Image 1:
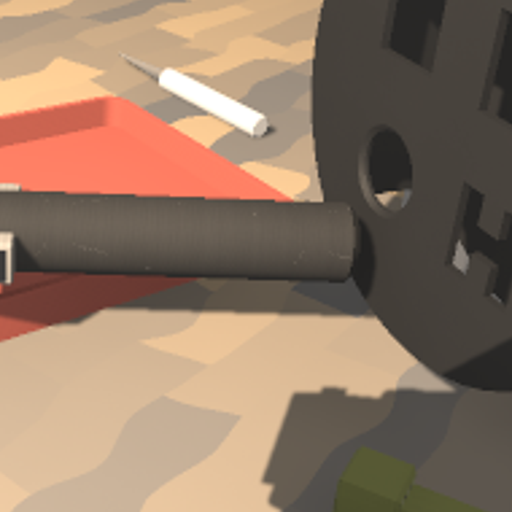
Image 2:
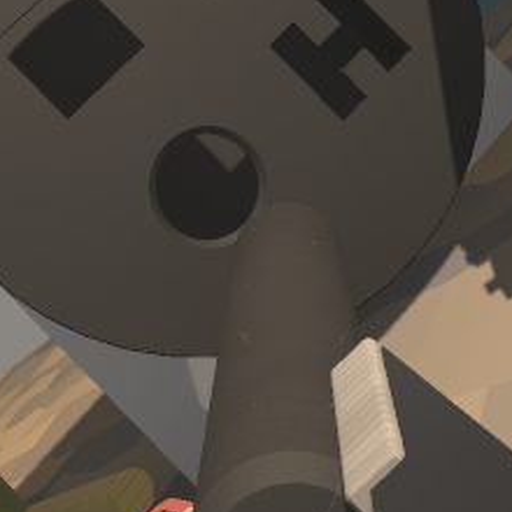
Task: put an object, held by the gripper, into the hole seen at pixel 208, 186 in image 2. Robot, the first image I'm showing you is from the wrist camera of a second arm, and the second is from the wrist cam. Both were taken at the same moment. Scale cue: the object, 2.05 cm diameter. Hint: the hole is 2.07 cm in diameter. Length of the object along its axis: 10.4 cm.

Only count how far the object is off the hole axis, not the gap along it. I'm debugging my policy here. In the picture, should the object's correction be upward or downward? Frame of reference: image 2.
Upward
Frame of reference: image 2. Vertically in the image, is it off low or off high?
Low
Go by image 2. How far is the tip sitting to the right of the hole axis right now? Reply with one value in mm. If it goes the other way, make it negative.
14.2
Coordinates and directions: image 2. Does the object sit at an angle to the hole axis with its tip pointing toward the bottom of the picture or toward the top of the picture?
Up
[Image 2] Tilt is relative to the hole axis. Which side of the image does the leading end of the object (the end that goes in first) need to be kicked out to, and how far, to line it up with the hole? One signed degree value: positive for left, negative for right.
13.8°
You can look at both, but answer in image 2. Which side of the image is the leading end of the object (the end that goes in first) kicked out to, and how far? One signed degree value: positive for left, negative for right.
-13.8°
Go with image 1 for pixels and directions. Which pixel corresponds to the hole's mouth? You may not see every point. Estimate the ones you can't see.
[384, 171]
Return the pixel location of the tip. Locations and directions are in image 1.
[351, 243]
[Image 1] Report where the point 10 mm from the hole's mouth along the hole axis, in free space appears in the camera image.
[350, 176]
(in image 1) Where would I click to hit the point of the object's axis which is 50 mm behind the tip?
[156, 236]
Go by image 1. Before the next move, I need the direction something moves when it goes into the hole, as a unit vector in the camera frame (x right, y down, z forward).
[0.92, -0.13, 0.37]
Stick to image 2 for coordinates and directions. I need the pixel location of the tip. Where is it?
[288, 253]
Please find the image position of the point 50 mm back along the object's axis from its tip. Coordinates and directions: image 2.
[290, 352]
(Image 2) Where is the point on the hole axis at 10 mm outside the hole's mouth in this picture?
[218, 184]
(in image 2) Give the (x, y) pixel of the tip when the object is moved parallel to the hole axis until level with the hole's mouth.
[279, 252]
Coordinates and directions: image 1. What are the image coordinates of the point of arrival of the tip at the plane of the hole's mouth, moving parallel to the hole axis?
[373, 239]
